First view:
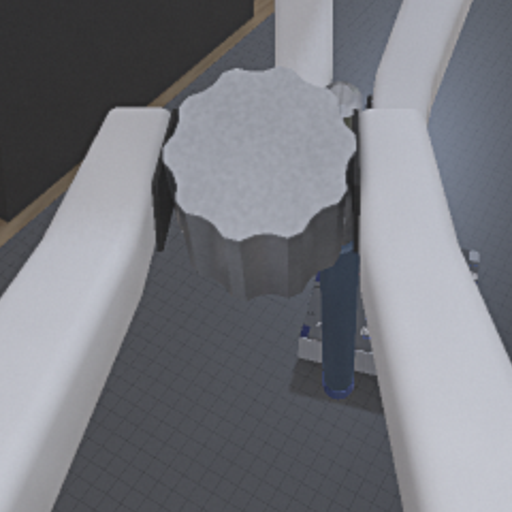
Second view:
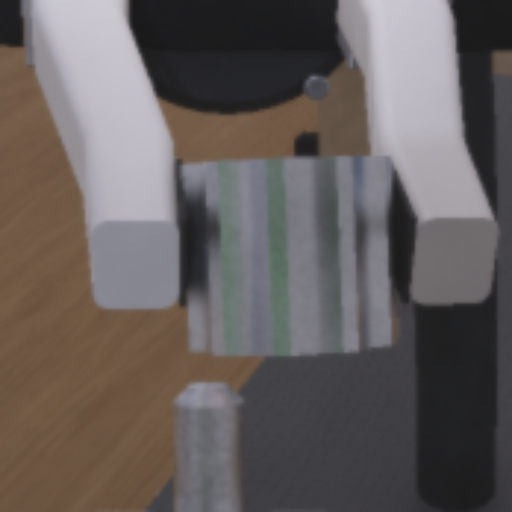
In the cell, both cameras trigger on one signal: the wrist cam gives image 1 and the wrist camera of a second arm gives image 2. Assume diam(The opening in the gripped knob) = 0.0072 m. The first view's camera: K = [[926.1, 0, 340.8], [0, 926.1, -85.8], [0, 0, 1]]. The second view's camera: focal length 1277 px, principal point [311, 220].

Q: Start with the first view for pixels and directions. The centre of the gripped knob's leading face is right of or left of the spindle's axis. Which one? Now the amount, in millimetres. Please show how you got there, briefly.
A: Leading end at [264, 215], spindle at [340, 94]
Gap along the axis ≈ 0.8 mm
Pushed straight on, it lands at [265, 217]
Its miss has a component of 81.3 px left
Scale that way ≈ 6.52 px/mm
Offset = 81.3 / 6.52 = 12.5 mm
=> left, 12.5 mm
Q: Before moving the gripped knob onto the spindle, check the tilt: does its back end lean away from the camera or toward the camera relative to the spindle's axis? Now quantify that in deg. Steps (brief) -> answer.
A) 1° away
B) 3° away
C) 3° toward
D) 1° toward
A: Leading end at [264, 215]
20 mm back along its center line: [260, 151]
If it were straight, that would be at [256, 145]
The difference has a component of 6.5 px toward the camera
At about 6.94 px/mm, that's 6.5 / 6.94 = 0.9 mm
Its back end leans asin(0.9 / 20) = 3° that way, so its leading end points away from the camera
=> C
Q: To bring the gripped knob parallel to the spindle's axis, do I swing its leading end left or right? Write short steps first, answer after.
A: Leading end at [264, 215]
20 mm back along its center line: [260, 151]
If it were straight, that would be at [256, 145]
The difference has a component of 4.4 px right
At about 7.77 px/mm, that's 4.4 / 7.77 = 0.6 mm
Its back end leans asin(0.6 / 20) = 2° that way, so its leading end points left
=> right
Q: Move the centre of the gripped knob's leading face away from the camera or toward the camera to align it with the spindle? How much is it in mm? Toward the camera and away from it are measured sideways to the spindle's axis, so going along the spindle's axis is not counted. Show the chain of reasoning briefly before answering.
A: The first view: leading end at [264, 215], spindle at [340, 94]
The second view: leading end at [294, 343], spindle at [208, 385]
Let g be the gap along the axis, d the offset away from the first view's camera, and s the offset to the right in the first view
s ≈ -12.5 mm
In the first view it looks -17.3 mm out along the axis: 0.54 g + 0.84 d + 0.06 s = -17.3
In the second view it looks 4.7 mm out along the axis: 0.98 g - 0.18 d - 0.02 s = 4.7
Solving: g = 0.8 mm, d = -20.2 mm
=> away, 20.2 mm
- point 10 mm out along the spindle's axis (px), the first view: [341, 58]
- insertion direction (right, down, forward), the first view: [-0.01, 0.69, 0.72]
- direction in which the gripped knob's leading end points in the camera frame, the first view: [-0.04, 0.66, 0.75]
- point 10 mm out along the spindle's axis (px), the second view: [208, 284]
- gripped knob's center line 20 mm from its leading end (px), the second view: [288, 170]
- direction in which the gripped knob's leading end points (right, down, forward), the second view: [0.04, 1.00, 0.01]
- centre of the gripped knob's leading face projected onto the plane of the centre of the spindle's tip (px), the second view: [294, 350]
